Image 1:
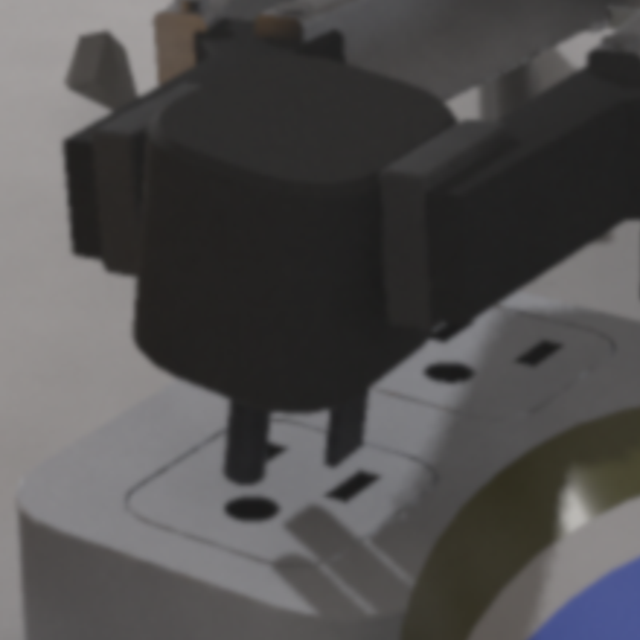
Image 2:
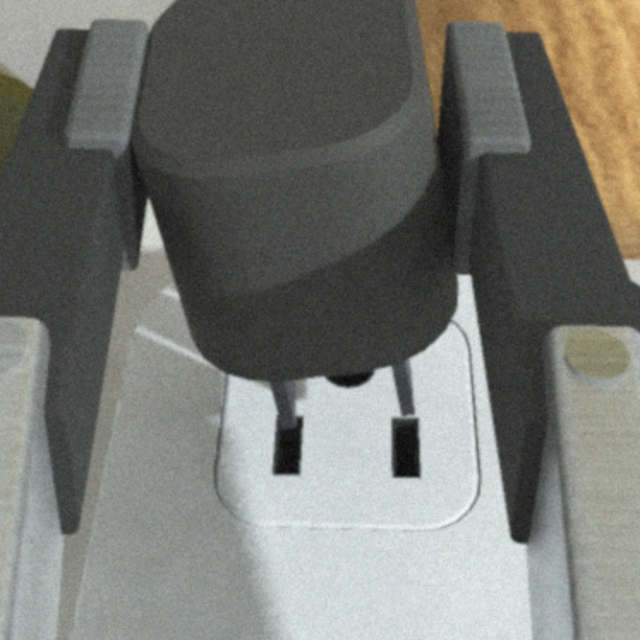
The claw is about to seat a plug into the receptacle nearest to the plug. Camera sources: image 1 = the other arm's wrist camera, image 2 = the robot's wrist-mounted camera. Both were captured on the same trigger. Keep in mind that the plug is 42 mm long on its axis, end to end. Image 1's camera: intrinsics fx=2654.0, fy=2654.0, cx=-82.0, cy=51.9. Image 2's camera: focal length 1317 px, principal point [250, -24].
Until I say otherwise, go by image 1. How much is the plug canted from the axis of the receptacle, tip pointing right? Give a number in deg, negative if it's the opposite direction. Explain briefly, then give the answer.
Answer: Tip at [271, 456]
30 mm back along its center line: [294, 219]
If it were straight, that would be at [266, 209]
The difference has a component of 28.4 px right
At about 9.24 px/mm, that's 28.4 / 9.24 = 3.1 mm
Its top leans asin(3.1 / 30) = 6° that way, so its tip points left
Answer: -6
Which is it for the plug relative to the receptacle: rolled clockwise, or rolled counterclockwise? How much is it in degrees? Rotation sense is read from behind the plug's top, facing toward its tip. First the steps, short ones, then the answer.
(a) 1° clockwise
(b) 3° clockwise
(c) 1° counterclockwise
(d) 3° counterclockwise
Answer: Across its tip, its midline runs from [218, 434] to [325, 478]
Matched to the receptacle, that would run from [219, 432] to [324, 479]
So it's rolled about 3° counterclockwise
Answer: d
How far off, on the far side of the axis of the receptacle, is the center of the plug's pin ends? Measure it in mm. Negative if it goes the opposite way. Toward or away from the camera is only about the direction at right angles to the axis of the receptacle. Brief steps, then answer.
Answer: Image 1: tip at [271, 456], receptacle at [281, 488]
Image 2: tip at [346, 364], receptacle at [347, 407]
Let g be the gap along the axis, d the offset away from image 1's camera, and s the offset to the right in image 1
s ≈ -1.1 mm
In image 1 it looks 3.7 mm out along the axis: 0.89 g + 0.46 d = 3.7
In image 2 it looks 4.6 mm out along the axis: 0.64 g - 0.65 d - 0.4 s = 4.6
Solving: g = 4.9 mm, d = -1.5 mm
Answer: -1.5
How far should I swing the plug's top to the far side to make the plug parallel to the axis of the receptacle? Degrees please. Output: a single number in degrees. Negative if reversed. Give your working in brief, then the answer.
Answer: If it were straight, the plug would be seen about 63° from end-on
It's seen about 59° from end-on
Its top leans 63 - 59 = 4° to the near side, so its tip points to the far side
Answer: 4
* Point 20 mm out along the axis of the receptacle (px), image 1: [278, 328]
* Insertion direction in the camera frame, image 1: [0.06, 0.95, 0.31]
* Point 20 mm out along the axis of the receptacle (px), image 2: [342, 276]
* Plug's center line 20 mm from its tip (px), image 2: [315, 228]
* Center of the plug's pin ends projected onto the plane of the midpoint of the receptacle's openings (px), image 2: [347, 394]
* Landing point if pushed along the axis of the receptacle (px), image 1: [272, 494]
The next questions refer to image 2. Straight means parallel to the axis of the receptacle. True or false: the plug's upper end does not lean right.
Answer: true
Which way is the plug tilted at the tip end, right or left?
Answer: Right
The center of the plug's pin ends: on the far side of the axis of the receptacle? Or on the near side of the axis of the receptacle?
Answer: Far side
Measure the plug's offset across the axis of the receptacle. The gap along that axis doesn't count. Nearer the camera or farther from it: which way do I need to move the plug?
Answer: Nearer the camera.
